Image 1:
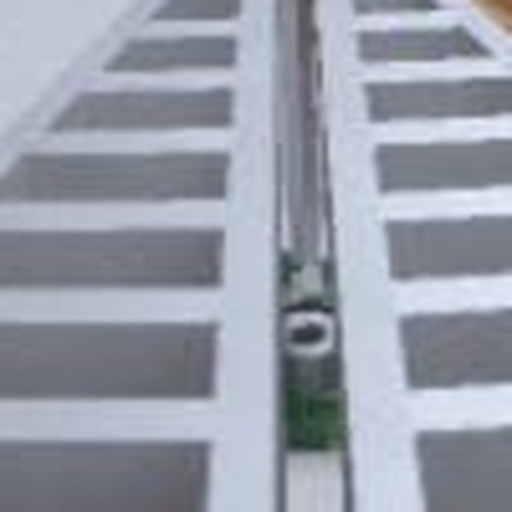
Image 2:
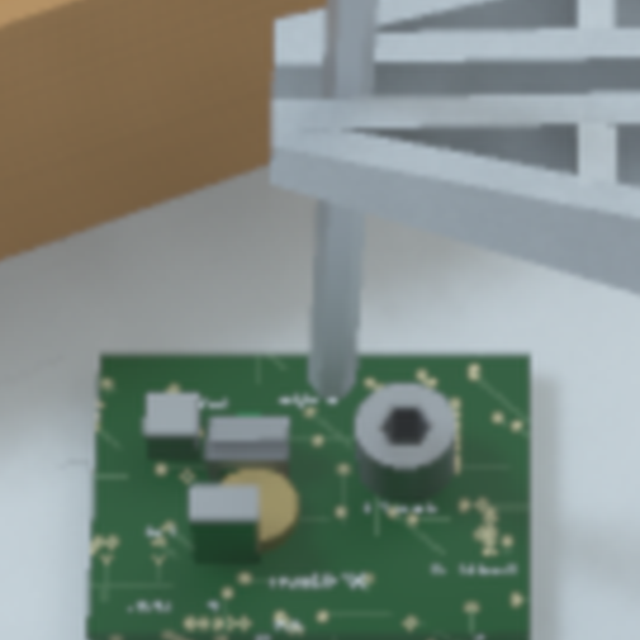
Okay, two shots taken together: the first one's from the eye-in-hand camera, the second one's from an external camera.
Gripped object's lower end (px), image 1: (305, 257)
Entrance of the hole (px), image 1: (307, 333)
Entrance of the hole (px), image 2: (405, 425)
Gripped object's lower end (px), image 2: (332, 381)
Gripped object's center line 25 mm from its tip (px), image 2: (340, 221)
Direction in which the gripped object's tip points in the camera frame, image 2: [-0.07, 0.59, 0.81]
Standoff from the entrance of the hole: 7 mm
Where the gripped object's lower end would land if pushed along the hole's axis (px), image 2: (334, 424)
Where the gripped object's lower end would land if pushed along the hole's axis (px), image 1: (307, 303)
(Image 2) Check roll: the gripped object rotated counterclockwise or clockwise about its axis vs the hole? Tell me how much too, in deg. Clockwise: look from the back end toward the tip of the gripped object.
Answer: Unclear from this view: probably between 4° clockwise and 24° counterclockwise. A closer look or another angle would help.
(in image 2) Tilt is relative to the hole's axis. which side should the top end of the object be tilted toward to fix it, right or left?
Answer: left
